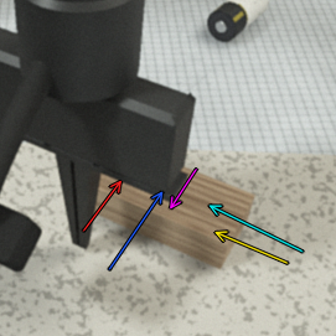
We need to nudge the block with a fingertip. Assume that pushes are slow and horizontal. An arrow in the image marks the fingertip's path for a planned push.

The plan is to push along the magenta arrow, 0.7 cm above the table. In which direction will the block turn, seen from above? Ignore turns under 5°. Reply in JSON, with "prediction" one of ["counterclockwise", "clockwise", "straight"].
{"prediction": "straight"}
